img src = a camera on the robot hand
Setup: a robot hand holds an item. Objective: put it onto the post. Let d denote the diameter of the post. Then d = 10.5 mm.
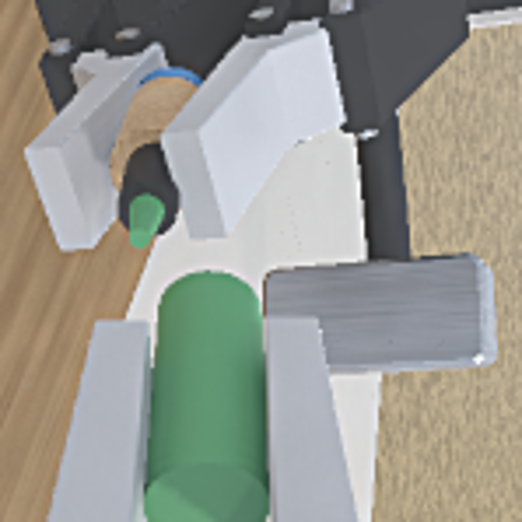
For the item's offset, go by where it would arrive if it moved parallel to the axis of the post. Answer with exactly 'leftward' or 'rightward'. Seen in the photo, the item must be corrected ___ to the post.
leftward
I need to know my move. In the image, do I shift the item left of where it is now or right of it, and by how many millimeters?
Left of it, 11.6 mm
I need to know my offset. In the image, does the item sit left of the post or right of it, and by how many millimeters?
Right of it, 11.6 mm
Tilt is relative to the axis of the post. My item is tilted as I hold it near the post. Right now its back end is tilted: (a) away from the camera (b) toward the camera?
a
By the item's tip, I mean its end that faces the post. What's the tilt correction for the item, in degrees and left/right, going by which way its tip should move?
4° right
